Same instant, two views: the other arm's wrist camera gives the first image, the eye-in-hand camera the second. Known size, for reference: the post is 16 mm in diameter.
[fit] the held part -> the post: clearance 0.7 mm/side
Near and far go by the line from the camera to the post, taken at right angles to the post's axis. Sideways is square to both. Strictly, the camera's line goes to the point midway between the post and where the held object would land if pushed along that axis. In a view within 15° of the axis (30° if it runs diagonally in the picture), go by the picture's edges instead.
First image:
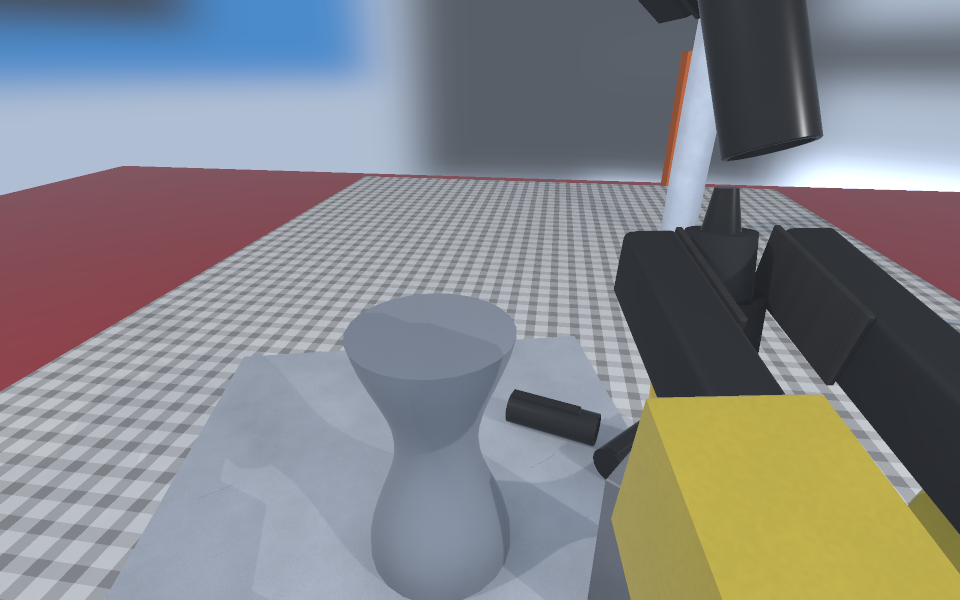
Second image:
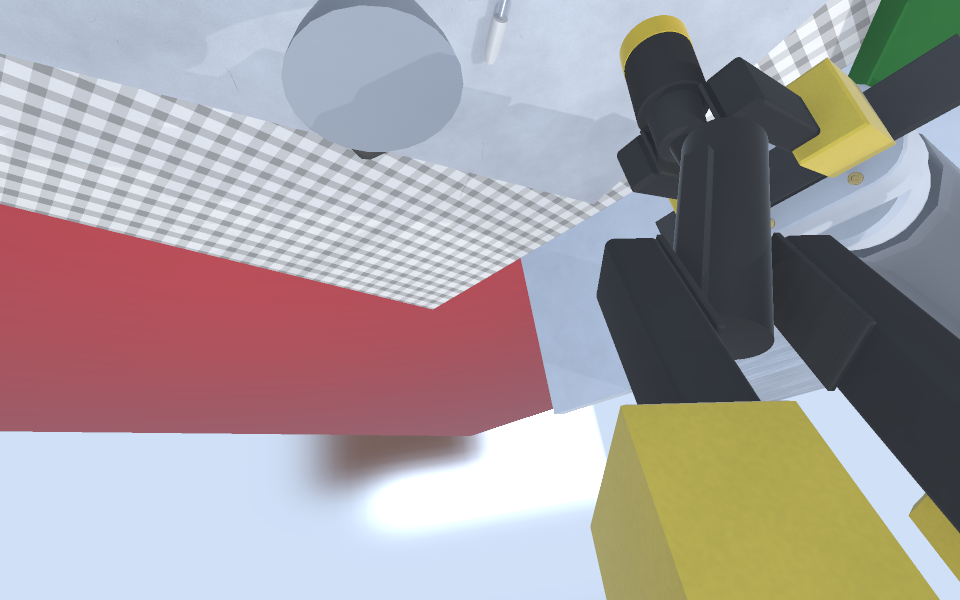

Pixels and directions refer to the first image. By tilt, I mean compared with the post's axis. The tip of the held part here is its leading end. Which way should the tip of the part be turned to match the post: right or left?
Left

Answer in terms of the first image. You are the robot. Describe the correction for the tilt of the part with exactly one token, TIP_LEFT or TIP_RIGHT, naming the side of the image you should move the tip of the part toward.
TIP_LEFT

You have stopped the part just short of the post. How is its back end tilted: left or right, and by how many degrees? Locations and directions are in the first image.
Left, 14.8°

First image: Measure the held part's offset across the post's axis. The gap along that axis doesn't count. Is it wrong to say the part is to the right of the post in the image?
No

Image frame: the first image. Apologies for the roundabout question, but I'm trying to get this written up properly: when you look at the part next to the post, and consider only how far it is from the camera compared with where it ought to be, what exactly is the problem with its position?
It's too far from the camera

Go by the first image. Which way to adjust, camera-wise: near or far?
Near.

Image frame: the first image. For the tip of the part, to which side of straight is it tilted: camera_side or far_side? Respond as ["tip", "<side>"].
["tip", "camera_side"]
